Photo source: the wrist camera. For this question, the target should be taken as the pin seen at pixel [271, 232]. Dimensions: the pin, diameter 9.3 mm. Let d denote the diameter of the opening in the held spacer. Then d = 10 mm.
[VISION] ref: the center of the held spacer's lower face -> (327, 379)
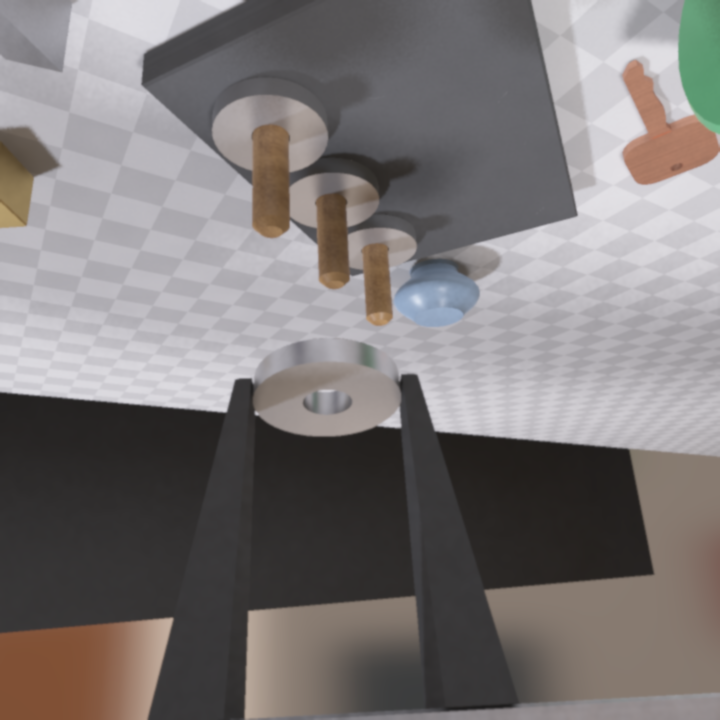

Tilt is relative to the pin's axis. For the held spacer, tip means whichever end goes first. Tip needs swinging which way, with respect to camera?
Toward the camera.

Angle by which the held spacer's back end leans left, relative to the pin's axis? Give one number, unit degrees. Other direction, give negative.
1

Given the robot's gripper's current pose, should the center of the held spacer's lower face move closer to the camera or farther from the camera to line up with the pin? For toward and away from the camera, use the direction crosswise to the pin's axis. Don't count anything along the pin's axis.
Farther

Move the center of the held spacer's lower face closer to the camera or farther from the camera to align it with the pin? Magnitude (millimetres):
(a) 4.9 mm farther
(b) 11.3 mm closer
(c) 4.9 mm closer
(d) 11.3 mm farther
d

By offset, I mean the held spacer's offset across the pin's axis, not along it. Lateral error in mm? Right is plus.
11.9 mm

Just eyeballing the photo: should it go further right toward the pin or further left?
It should go further left.

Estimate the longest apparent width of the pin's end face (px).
23 px

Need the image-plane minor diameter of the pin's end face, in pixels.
12 px

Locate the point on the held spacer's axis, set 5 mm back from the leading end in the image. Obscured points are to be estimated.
(327, 400)

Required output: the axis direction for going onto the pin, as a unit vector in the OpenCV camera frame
[-0.05, -0.95, 0.32]

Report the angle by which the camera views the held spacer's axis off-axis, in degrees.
58°

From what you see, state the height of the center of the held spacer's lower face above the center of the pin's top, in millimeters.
41.5 mm

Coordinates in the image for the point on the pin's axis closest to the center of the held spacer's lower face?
(271, 395)

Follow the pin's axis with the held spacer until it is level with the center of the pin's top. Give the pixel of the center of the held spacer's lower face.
(321, 206)

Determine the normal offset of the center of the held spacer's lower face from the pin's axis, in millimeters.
16.4 mm
